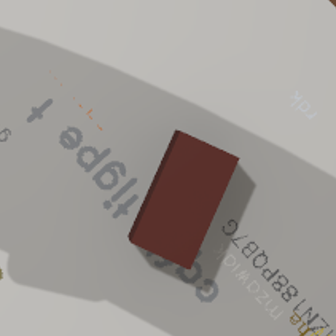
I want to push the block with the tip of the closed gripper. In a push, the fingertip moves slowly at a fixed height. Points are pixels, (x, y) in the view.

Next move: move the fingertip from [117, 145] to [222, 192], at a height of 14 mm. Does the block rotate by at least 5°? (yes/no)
yes
